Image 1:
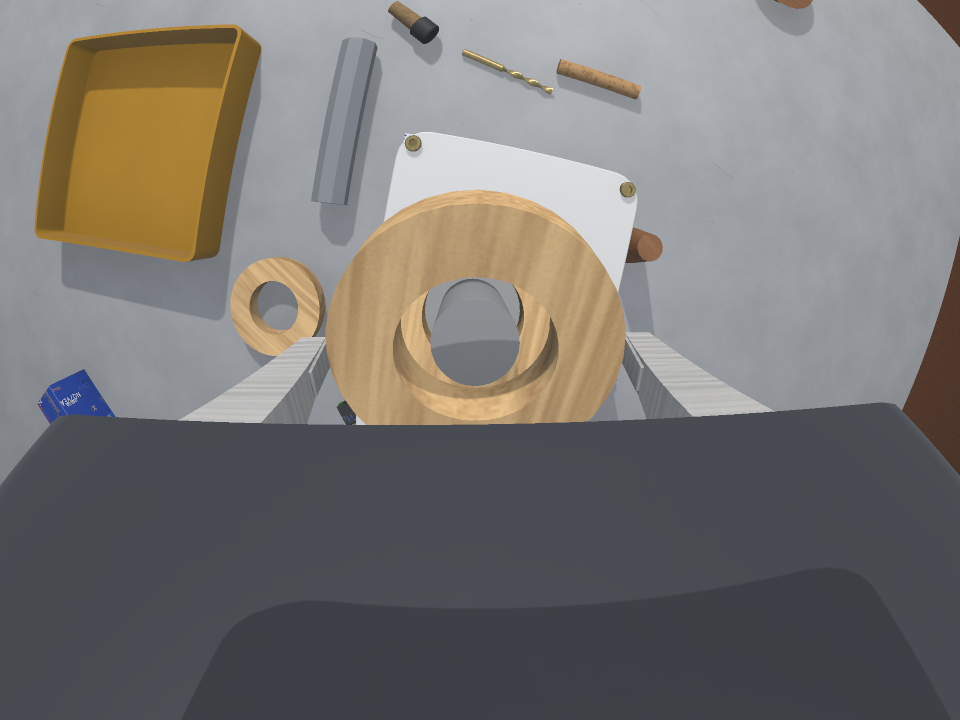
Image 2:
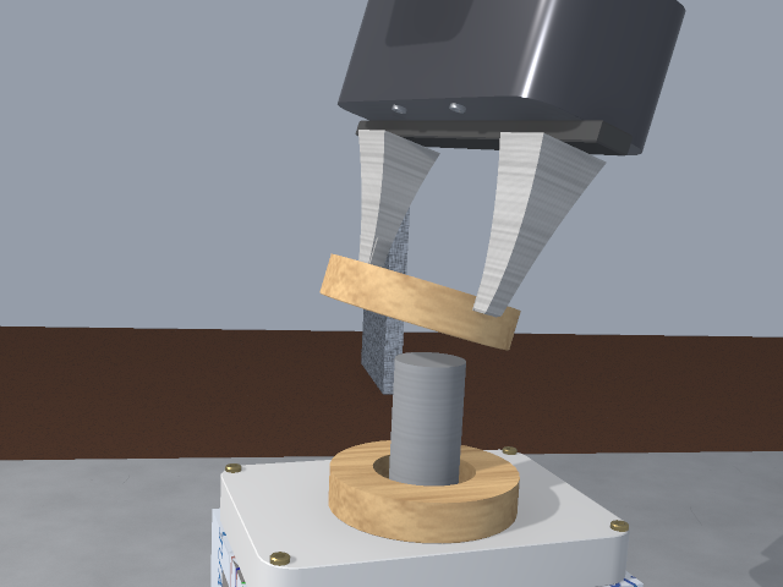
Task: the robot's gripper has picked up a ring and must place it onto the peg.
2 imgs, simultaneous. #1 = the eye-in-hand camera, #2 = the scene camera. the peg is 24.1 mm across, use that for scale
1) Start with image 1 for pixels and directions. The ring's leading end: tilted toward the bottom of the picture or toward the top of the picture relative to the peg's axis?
up
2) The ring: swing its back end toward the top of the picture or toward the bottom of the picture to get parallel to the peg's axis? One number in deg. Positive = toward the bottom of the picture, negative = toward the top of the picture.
-16
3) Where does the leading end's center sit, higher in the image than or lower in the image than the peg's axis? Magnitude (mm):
higher, 7.6 mm
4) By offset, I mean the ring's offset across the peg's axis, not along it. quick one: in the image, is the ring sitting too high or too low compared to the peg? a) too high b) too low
a
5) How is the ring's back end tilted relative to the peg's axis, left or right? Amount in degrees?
left, 1°
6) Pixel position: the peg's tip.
(475, 343)
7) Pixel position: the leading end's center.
(475, 326)
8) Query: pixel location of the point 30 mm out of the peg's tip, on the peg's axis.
(477, 377)
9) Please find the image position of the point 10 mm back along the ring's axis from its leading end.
(475, 347)
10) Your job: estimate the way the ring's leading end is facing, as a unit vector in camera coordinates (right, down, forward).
[-0.01, -0.52, 0.85]
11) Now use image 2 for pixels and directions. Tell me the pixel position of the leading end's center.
(413, 321)
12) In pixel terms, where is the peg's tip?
(430, 359)
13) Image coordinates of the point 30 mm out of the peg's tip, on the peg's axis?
(435, 271)
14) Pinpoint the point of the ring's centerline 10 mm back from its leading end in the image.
(422, 292)
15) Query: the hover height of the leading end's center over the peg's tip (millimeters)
13.5 mm
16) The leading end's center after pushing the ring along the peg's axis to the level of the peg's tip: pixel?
(411, 361)
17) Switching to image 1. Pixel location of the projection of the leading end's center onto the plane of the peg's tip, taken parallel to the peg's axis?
(474, 315)
